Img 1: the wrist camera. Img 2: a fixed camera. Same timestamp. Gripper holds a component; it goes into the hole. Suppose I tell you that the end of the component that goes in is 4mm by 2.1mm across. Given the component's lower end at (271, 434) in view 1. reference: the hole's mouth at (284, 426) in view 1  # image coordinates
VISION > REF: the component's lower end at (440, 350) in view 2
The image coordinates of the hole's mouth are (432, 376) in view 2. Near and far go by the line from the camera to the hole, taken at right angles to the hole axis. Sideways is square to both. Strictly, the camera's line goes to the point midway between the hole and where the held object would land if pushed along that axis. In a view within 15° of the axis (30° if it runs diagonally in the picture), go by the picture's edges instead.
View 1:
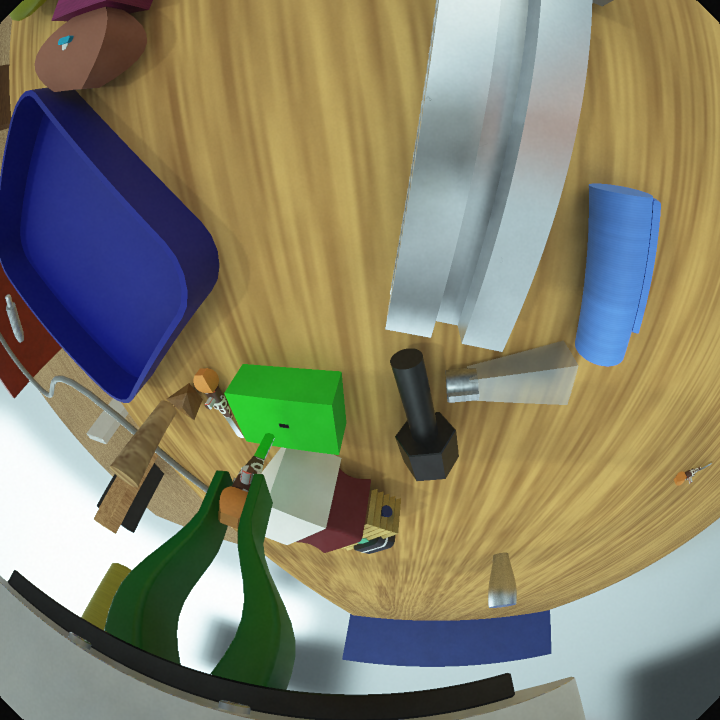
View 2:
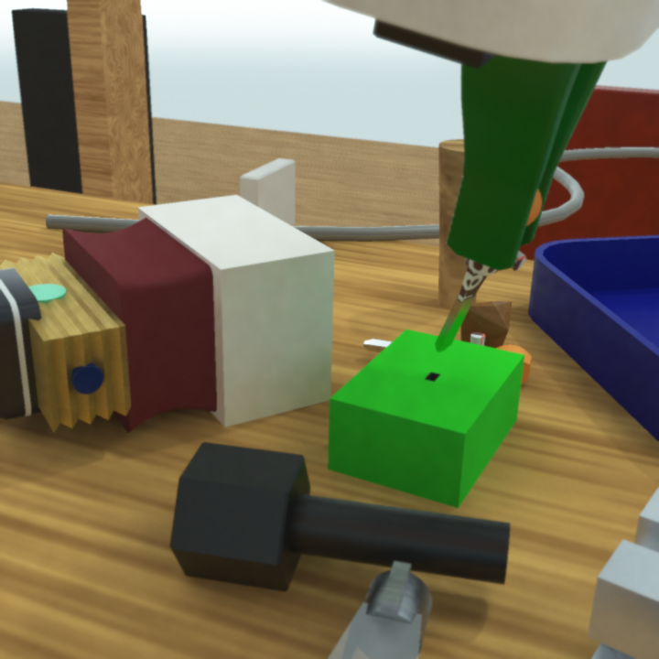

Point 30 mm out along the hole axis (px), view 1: (259, 489)
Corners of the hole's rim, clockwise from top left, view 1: (278, 423), (288, 424), (289, 428), (279, 427)
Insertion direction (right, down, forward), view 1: [0.14, -0.62, 0.77]
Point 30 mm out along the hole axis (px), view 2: (441, 256)
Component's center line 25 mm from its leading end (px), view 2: (479, 269)
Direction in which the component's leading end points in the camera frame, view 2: [-0.27, 0.74, 0.62]
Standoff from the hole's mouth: 5.3 mm
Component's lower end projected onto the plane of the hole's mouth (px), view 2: (438, 370)
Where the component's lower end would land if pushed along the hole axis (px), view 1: (275, 424)
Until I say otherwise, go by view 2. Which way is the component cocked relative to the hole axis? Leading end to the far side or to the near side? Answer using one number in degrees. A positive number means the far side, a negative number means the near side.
14
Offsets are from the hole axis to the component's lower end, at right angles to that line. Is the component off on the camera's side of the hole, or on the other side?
the other side
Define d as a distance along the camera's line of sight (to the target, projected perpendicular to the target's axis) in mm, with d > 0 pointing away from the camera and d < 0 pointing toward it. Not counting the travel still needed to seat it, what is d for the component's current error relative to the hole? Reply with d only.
3.8
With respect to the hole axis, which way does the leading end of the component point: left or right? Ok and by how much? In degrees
Left, 17°
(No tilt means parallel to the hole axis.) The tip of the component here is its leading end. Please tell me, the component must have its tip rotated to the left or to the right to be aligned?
To the right.
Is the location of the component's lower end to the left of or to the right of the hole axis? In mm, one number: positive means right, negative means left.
1.3
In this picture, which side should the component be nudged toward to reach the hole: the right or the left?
It should be nudged toward the left.
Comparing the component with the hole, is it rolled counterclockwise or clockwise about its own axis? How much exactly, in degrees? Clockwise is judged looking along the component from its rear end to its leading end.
Hard to tell from this view: probably between 34° clockwise and 5° clockwise. I'd look again from closer, or from another side.
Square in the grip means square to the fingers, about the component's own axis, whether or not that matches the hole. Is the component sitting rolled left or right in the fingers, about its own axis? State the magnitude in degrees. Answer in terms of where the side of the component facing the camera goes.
Unclear from this view: somewhere between 36° left and 8° left. I'd look again from closer, or from another side.
